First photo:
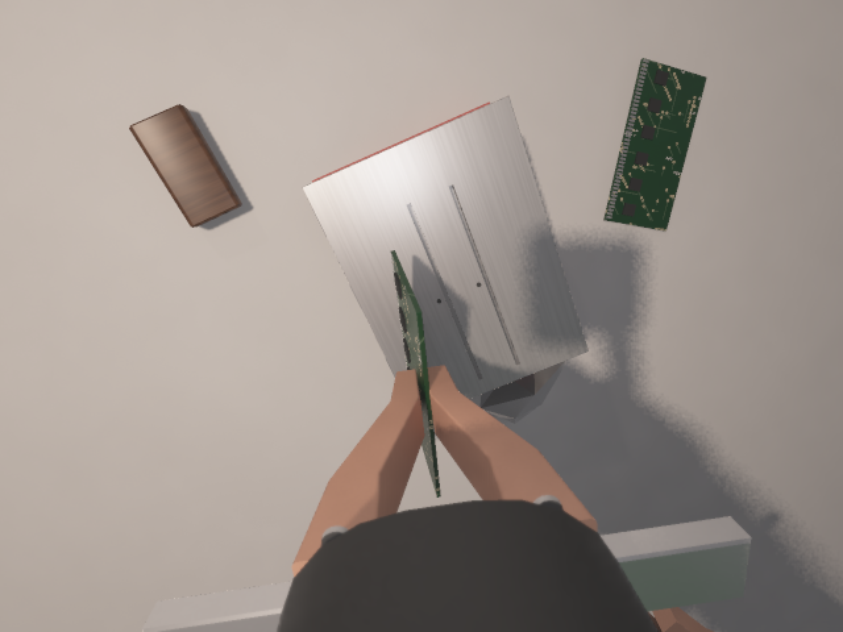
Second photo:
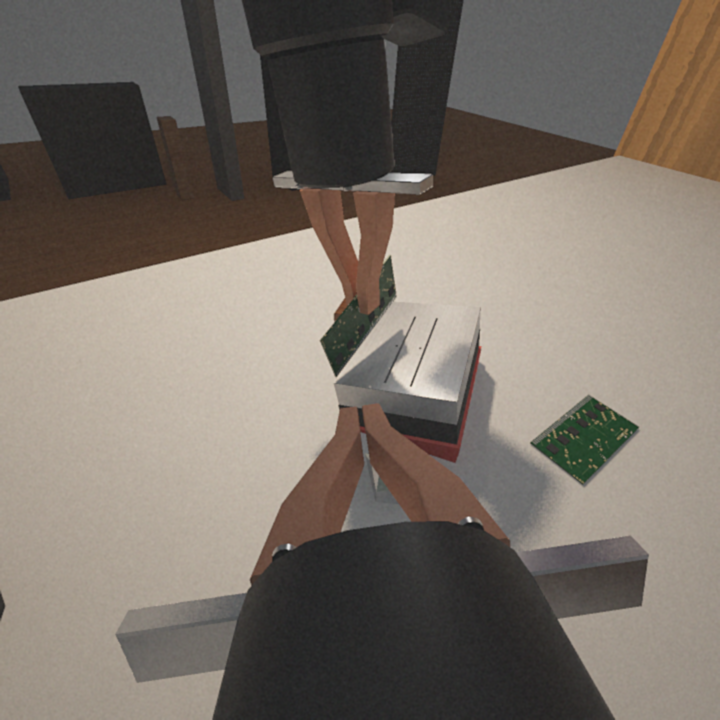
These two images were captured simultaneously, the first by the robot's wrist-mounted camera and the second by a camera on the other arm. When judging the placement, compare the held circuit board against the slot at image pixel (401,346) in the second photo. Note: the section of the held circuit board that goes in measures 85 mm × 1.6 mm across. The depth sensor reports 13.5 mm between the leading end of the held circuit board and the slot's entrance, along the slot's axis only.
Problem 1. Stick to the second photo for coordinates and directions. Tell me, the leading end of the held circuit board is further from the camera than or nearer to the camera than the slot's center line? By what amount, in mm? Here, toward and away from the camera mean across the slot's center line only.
Further, 1.8 mm

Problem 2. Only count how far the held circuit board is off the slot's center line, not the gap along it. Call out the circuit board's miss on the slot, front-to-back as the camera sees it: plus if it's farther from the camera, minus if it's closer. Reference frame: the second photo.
+1.8 mm

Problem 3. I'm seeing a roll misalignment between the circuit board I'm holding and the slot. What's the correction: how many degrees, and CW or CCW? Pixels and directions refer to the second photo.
15° CCW

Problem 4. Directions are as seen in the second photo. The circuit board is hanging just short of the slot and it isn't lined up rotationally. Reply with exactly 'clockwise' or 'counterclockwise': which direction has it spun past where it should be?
clockwise

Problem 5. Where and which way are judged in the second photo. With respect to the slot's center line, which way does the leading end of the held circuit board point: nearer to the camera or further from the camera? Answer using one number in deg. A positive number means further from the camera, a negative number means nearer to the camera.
16

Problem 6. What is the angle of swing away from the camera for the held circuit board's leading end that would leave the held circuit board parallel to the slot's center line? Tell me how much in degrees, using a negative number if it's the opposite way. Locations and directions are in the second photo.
-16

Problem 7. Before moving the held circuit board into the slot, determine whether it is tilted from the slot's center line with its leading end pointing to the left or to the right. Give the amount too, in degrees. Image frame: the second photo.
Right, 3°

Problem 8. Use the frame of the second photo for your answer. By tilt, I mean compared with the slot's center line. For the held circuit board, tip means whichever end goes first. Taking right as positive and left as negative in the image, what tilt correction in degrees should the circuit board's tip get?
-3°

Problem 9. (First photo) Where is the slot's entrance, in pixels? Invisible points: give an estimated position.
(447, 297)

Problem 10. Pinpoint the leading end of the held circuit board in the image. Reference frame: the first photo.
(405, 344)

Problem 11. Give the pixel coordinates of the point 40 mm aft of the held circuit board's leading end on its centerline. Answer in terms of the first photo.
(428, 413)

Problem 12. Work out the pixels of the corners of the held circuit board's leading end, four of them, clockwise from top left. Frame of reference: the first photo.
(391, 255), (395, 255), (416, 414), (413, 414)

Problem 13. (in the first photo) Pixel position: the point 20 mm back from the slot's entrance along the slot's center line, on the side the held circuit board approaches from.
(453, 312)

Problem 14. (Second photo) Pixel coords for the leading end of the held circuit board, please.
(367, 334)

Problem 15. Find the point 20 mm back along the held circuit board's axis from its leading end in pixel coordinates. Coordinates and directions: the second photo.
(363, 317)

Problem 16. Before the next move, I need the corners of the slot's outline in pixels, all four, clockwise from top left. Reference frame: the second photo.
(413, 317), (416, 317), (386, 381), (384, 381)

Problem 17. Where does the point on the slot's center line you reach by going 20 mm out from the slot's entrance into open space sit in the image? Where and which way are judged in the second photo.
(399, 324)

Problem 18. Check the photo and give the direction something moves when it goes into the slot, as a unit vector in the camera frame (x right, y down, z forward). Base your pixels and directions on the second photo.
[0.14, 0.78, 0.61]

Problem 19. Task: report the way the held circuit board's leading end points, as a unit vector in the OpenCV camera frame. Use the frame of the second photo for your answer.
[0.17, 0.57, 0.81]

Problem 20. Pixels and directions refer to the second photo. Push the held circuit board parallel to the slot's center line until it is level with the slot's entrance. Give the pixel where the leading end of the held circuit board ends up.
(370, 349)

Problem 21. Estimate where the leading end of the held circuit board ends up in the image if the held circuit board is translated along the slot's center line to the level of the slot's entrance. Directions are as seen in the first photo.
(404, 333)
